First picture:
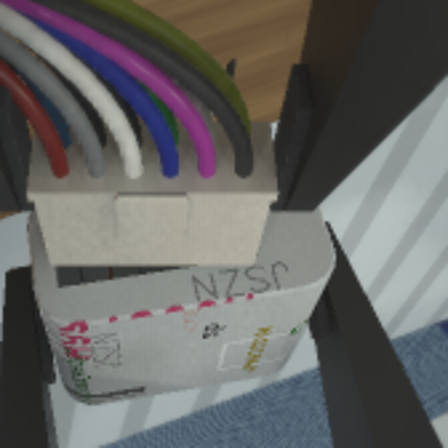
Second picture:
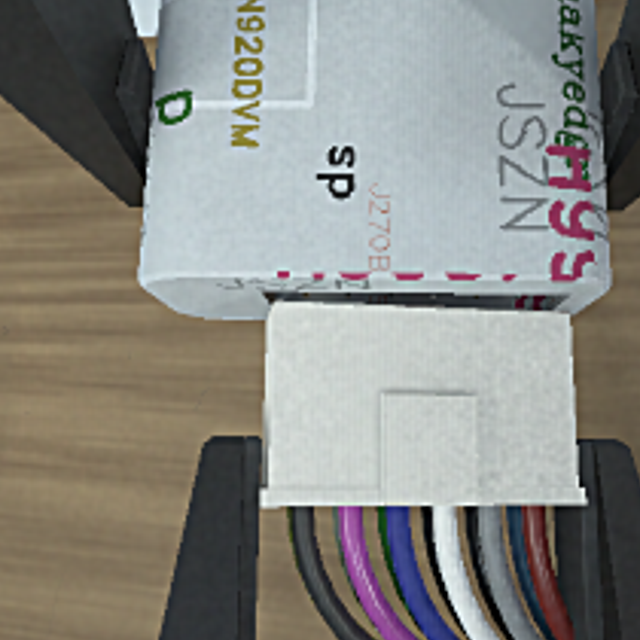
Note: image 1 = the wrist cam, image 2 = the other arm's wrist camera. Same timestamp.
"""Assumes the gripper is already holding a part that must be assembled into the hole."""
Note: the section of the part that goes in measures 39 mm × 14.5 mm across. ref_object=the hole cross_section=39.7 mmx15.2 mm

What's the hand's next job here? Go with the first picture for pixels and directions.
Roll the part 10.6° counterclockwise, as seen from its rear end. Then guide it straight in.

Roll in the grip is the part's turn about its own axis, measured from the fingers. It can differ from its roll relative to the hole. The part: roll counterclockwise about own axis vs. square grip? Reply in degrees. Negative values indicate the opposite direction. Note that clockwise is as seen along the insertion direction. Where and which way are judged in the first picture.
0.0
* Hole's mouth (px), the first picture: (151, 238)
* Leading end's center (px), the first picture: (151, 234)
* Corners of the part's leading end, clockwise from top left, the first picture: (56, 203), (248, 203), (253, 266), (50, 266)
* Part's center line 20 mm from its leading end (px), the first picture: (152, 173)
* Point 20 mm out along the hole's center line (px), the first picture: (152, 179)
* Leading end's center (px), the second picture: (413, 315)
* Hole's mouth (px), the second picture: (413, 303)
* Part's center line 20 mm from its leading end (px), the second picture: (414, 465)
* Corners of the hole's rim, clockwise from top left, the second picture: (260, 291), (572, 294), (546, 314), (275, 311)
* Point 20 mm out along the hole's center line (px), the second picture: (413, 453)
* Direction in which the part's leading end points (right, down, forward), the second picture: [0.01, -0.98, 0.22]
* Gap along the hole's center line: 0.15 cm
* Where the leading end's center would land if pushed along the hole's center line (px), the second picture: (413, 304)
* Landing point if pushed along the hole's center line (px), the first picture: (151, 238)
